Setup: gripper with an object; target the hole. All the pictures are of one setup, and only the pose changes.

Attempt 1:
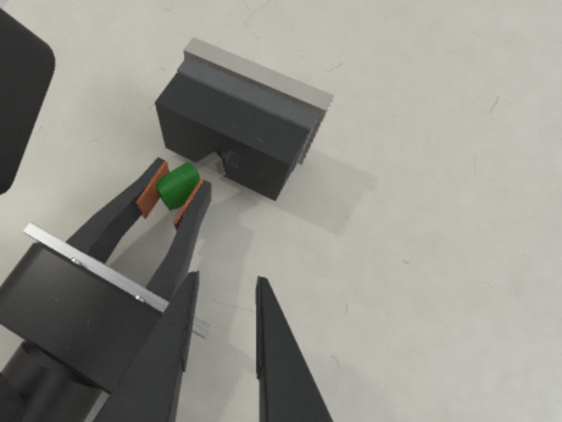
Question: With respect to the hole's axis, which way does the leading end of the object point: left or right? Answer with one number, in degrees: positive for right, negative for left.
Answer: 26
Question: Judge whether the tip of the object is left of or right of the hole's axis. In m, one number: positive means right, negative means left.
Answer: -0.0040
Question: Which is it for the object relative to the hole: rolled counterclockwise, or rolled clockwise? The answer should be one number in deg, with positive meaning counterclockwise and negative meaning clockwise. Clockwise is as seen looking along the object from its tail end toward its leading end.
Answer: 27
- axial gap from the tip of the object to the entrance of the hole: 0.0028 m

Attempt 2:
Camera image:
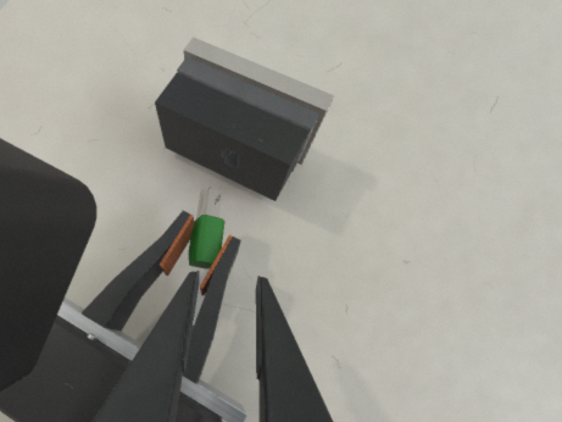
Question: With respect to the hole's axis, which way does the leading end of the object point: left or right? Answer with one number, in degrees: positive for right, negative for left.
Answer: -22
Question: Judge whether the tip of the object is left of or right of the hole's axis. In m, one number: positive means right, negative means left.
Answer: 0.0007
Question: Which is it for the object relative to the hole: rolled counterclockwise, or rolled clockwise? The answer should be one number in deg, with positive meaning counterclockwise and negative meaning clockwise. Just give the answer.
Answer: -21
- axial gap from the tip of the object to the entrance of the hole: 0.0241 m

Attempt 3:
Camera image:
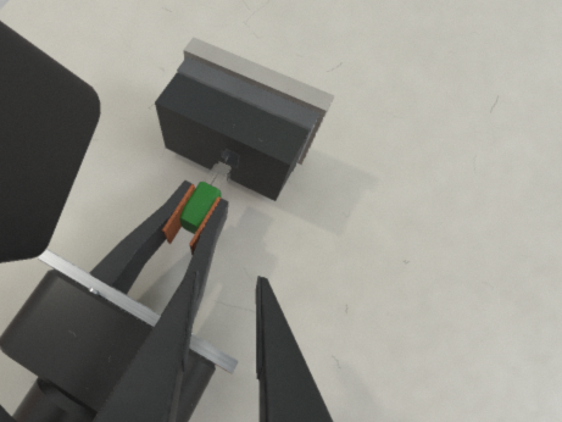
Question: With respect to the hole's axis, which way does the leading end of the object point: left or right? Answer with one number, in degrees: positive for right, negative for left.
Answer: 0
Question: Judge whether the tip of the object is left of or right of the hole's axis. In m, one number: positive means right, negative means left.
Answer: 0.0000
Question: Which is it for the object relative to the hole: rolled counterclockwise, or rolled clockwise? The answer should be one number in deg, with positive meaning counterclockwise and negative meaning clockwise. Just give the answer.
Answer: 0
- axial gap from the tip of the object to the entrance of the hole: 0.0075 m

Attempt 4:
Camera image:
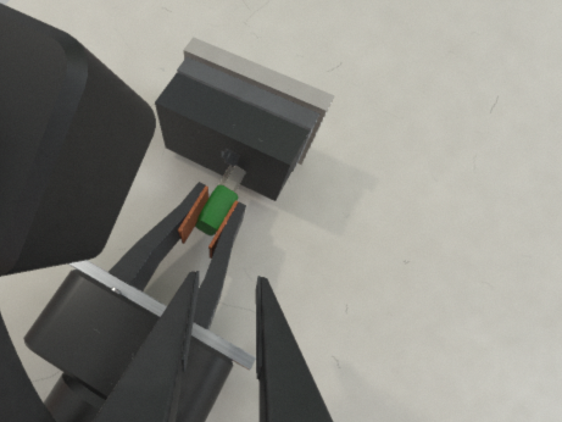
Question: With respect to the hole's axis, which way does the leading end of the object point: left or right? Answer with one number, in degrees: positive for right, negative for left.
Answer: -2
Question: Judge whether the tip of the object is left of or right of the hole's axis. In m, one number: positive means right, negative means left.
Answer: 0.0063
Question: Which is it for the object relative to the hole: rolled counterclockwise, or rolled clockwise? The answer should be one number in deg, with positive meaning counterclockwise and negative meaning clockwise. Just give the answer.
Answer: -17
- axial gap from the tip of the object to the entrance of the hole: 0.0027 m

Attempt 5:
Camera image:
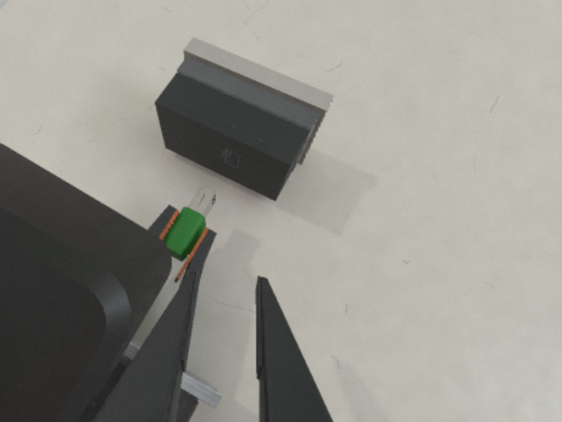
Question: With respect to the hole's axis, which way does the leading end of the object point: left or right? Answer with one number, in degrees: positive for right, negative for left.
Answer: 0
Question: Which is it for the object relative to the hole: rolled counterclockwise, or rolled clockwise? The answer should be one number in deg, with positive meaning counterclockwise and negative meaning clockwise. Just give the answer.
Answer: 0
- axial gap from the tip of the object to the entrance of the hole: 0.0230 m

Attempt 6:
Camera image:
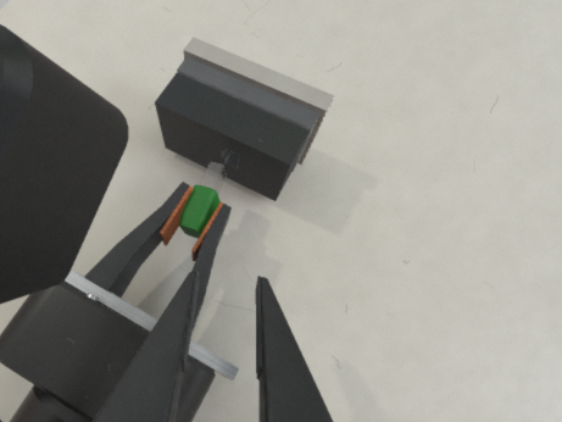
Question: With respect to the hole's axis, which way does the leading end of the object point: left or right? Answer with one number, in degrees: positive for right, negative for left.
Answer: -7
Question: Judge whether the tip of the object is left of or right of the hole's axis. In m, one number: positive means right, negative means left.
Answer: -0.0027
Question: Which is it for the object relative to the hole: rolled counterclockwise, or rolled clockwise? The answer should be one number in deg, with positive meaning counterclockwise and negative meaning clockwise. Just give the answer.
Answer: 10
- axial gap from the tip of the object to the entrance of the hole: 0.0099 m

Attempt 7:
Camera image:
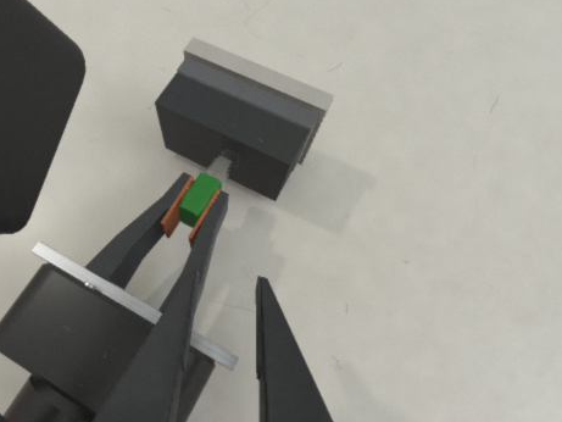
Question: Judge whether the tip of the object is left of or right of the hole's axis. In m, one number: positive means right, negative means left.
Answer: -0.0015
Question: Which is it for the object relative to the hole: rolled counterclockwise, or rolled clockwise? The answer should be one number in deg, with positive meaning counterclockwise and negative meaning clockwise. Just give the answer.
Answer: 1
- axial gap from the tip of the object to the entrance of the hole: 0.0065 m

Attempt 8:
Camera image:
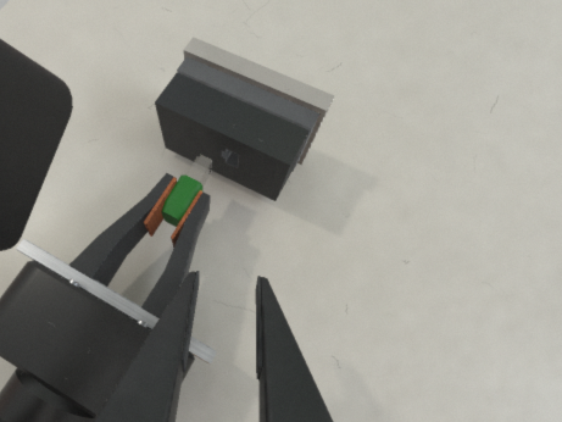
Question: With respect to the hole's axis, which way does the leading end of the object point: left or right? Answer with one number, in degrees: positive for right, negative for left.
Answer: -1
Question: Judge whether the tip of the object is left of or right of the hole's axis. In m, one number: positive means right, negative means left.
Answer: -0.0098
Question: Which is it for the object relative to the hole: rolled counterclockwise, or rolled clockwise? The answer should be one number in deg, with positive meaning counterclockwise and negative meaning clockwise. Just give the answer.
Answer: -1
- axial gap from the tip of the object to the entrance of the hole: 0.0086 m
